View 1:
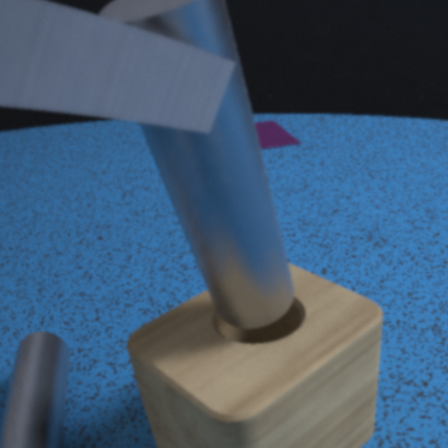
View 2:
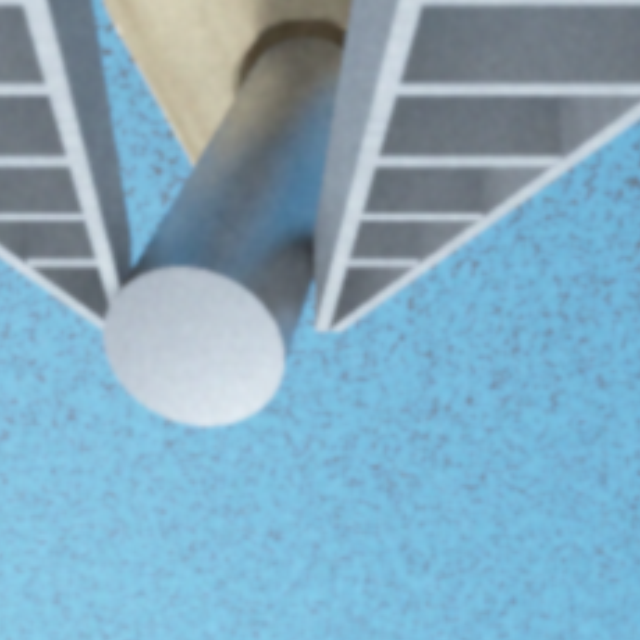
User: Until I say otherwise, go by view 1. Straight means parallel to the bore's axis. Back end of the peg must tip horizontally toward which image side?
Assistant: Right
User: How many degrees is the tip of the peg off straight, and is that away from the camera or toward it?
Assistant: 16°, away from the camera
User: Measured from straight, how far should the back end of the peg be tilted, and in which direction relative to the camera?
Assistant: 16°, away from the camera
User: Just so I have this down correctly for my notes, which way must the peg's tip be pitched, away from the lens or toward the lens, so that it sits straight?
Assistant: Toward
